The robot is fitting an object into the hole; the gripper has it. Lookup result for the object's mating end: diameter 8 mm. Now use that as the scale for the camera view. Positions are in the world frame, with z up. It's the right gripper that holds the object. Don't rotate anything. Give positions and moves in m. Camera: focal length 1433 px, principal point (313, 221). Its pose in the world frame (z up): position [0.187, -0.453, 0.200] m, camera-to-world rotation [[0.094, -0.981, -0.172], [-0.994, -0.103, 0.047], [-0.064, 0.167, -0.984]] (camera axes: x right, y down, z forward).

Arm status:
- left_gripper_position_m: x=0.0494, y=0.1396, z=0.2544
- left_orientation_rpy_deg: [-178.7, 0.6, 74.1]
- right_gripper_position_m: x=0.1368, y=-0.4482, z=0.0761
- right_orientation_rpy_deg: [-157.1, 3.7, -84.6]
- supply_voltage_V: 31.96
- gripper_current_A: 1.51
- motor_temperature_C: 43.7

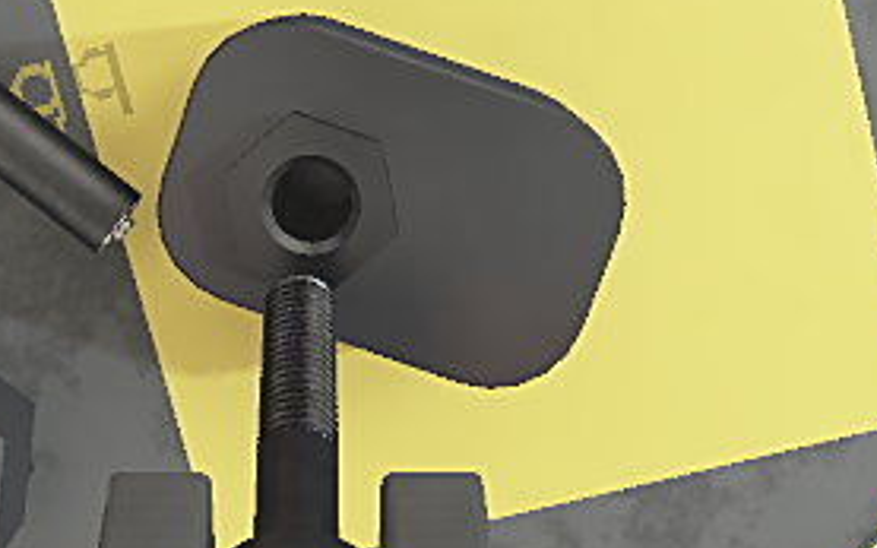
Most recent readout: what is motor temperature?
43.7 C
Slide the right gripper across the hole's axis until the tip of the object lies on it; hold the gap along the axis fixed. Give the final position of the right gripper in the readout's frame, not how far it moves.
x=0.1461, y=-0.4479, z=0.0761
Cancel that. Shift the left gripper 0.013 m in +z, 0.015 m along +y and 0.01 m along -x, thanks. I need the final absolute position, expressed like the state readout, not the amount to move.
x=0.0394, y=0.1546, z=0.2674
